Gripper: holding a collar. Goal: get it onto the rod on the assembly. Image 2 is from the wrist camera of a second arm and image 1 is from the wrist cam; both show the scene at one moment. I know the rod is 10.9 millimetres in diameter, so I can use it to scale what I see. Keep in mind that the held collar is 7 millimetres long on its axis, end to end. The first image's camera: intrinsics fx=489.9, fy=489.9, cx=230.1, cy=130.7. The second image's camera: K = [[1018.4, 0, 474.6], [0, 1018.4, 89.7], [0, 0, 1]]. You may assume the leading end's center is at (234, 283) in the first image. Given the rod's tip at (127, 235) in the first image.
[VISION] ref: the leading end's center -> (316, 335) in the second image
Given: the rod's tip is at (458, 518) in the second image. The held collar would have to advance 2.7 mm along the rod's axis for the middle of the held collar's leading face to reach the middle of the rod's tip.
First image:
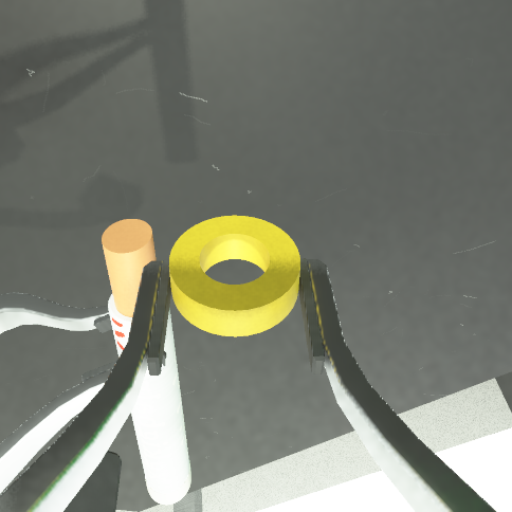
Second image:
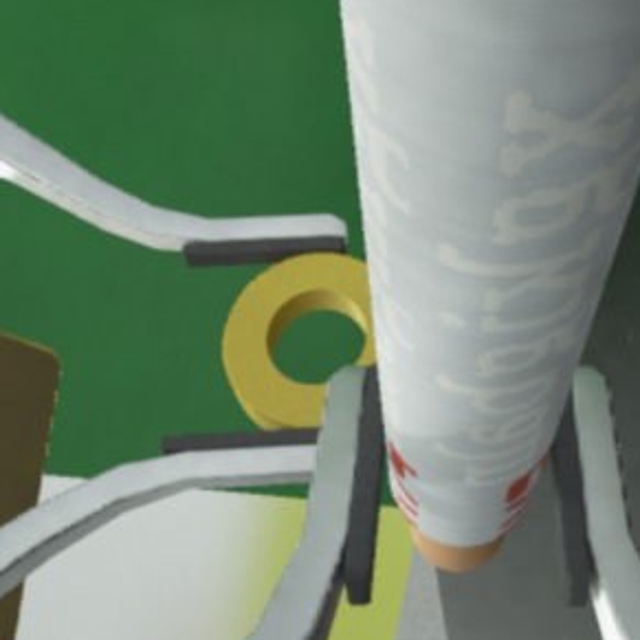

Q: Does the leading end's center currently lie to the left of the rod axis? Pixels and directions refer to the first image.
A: no
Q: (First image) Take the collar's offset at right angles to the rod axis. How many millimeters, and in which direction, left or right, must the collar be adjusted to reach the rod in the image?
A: 20 mm, left
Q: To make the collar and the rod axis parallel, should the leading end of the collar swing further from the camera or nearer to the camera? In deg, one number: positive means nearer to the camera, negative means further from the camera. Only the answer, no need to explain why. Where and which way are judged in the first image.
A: -1
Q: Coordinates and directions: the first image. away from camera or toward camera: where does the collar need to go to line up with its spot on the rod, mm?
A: away from camera, 20 mm
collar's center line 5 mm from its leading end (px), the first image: (234, 263)
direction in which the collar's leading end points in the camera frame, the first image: [0.01, 0.87, 0.49]
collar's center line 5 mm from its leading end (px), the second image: (320, 350)
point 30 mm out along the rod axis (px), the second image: (452, 572)
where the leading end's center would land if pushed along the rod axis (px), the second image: (314, 327)
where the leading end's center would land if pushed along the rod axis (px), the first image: (235, 293)
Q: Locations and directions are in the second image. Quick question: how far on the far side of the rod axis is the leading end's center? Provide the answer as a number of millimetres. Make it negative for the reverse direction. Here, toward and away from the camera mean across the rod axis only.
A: 25
